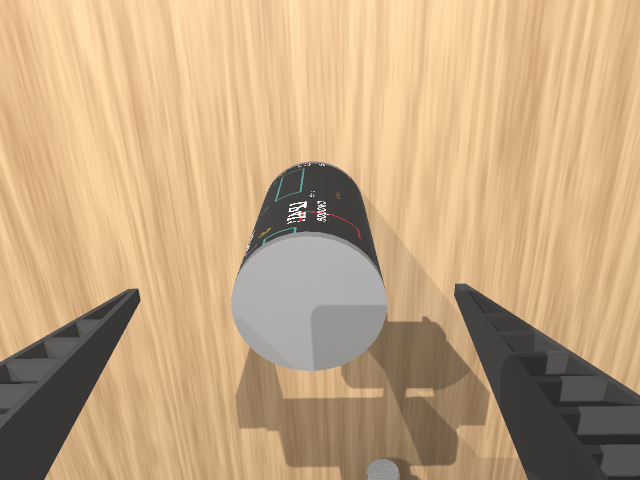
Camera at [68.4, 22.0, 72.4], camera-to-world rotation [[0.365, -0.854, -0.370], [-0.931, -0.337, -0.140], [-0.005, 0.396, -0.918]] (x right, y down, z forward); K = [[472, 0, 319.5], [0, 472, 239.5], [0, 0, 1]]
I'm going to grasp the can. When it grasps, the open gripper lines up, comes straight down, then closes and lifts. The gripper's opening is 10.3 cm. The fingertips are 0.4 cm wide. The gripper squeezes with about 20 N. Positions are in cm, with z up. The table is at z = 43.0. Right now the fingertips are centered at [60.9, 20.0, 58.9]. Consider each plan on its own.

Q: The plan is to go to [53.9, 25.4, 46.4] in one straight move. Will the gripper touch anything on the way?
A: Yes.

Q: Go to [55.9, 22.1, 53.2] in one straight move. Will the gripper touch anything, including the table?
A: Yes

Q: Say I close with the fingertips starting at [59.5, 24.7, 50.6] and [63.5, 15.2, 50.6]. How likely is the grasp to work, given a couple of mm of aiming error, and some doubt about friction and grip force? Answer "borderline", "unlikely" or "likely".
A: unlikely

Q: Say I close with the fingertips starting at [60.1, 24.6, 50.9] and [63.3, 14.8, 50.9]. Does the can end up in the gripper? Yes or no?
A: No

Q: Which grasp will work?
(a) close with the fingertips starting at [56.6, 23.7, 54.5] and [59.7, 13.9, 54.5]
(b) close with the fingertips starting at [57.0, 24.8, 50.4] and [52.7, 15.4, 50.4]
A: (a)

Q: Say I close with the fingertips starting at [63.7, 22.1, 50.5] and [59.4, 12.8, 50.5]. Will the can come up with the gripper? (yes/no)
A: no
